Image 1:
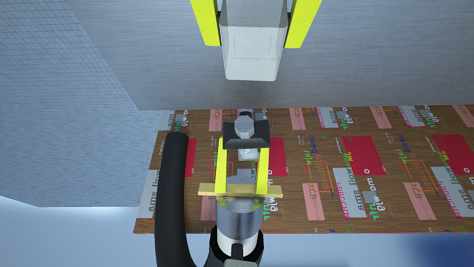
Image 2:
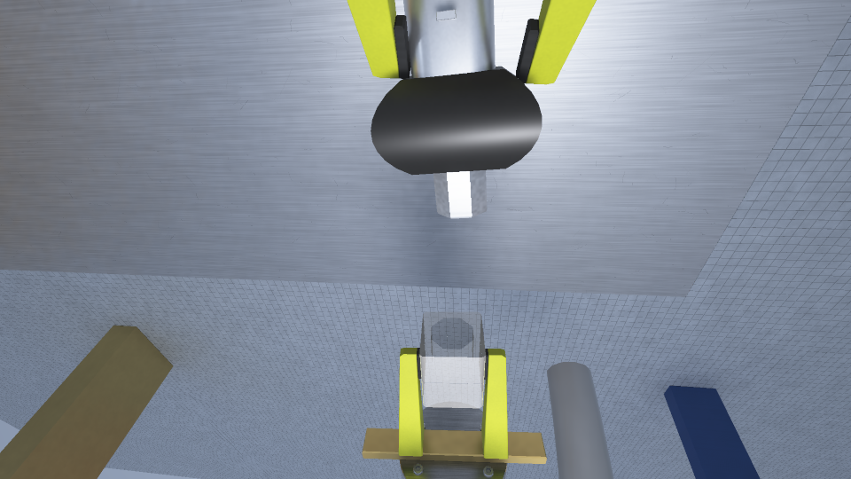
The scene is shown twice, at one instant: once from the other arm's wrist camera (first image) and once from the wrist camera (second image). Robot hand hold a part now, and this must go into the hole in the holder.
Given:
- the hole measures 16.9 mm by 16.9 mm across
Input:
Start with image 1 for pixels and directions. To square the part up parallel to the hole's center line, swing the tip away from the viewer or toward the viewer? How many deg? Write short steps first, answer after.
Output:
Tip at [244, 124]
50 mm back along its center line: [247, 142]
If it were straight, that would be at [243, 146]
The difference has a component of 3.4 px away from the viewer
At about 0.96 px/mm, that's 3.4 / 0.96 = 3.5 mm
Its rear end leans asin(3.5 / 50) = 4° that way, so its tip points toward the viewer
Final answer: 4° away
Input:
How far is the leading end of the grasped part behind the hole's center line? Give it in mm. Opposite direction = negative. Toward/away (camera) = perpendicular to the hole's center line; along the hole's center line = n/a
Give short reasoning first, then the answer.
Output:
Image 1: tip at [244, 124], hole at [251, 60]
Image 2: tip at [462, 208], hole at [452, 332]
Let g be the gap along the axis, d the offset away from image 1's camera, and s the offset to the right in image 1
s ≈ -3.4 mm
In image 1 it looks 45.7 mm out along the axis: 0.67 g - 0.74 d - 0.02 s = 45.7
In image 2 it looks 36.2 mm out along the axis: 0.71 g + 0.71 d + 0.01 s = 36.2
Solving: g = 59.1 mm, d = -8.1 mm
Final answer: -8.1
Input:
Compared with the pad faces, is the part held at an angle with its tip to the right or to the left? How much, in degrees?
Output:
8° left
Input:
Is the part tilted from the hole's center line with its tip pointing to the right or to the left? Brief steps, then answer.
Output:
Tip at [244, 124]
50 mm back along its center line: [247, 142]
If it were straight, that would be at [243, 146]
The difference has a component of 3.7 px to the right
At about 1.02 px/mm, that's 3.7 / 1.02 = 3.6 mm
Its rear end leans asin(3.6 / 50) = 4° that way, so its tip points to the left
Final answer: Left
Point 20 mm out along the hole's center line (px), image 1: [250, 84]
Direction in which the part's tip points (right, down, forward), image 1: [-0.10, -0.33, -0.94]
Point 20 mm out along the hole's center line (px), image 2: [452, 293]
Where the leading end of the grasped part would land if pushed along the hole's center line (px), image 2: [460, 348]
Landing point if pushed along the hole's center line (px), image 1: [244, 72]
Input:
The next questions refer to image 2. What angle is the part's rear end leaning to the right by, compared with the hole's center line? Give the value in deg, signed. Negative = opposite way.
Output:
-4
